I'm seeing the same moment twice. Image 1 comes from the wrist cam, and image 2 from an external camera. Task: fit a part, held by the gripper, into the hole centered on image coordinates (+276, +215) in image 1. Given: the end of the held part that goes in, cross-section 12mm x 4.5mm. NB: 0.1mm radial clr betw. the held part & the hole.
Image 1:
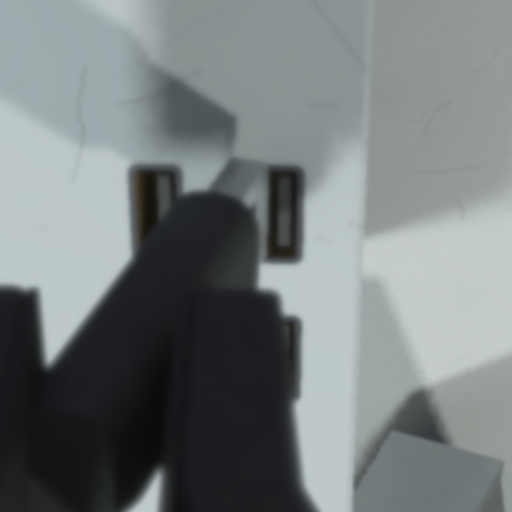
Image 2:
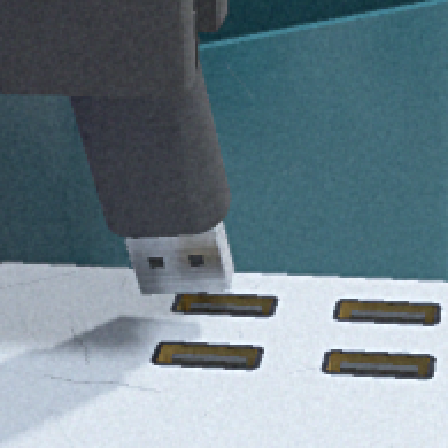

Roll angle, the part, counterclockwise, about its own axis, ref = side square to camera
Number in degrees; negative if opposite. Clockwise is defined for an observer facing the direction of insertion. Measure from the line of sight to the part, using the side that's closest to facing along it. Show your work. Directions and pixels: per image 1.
Across its tip, its midline runs from (229, 203) to (267, 209)
Square to the camera, that would run from (232, 195) to (265, 217)
So it's rolled about 29° counterclockwise
So: 29

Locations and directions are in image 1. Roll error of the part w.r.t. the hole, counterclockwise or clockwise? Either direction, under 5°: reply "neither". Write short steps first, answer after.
Across its tip, its midline runs from (229, 203) to (267, 209)
Matched to the hole, that would run from (229, 203) to (267, 209)
So it's rolled about 0°
So: neither

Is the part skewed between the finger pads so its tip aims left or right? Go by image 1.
right

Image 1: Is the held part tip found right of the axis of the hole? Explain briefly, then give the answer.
Tip at (248, 206), hole at (276, 215)
Gap along the axis ≈ 4.6 mm
Pushed straight in, it lands at (249, 184)
Its miss has a component of 27.9 px left
Scale that way ≈ 8.65 px/mm
Offset = 27.9 / 8.65 = 3.2 mm
So: no

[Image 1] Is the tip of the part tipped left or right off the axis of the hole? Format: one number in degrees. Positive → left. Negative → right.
-16

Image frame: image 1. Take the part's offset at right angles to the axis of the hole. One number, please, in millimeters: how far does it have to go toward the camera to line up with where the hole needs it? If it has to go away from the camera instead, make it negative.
-4.2 mm

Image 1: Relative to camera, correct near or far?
Far

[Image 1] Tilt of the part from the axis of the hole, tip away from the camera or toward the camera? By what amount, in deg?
6° away

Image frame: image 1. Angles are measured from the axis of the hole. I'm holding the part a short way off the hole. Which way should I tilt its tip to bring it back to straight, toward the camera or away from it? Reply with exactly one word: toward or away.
toward
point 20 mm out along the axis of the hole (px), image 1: (274, 321)
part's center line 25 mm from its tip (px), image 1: (175, 315)
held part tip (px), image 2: (187, 282)
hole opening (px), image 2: (224, 304)
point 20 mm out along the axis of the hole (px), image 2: (220, 165)
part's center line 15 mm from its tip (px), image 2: (164, 194)
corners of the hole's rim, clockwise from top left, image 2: (182, 294), (273, 298), (268, 315), (176, 310)
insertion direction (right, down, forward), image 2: [0.05, 0.88, 0.47]
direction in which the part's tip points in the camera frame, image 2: [0.20, 0.72, 0.66]
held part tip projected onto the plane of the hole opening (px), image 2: (188, 314)

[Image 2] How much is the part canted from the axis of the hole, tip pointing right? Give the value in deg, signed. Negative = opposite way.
9
